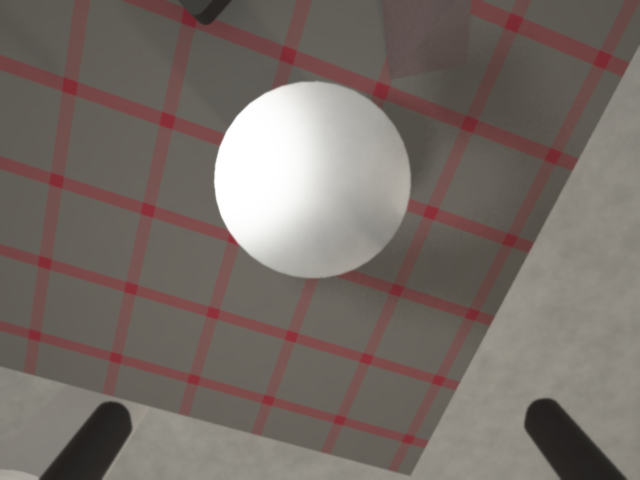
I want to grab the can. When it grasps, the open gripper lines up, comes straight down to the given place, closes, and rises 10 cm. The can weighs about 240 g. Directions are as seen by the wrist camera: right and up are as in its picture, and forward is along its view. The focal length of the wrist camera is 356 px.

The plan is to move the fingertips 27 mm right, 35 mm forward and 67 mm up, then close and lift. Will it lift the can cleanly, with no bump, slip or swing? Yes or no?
No
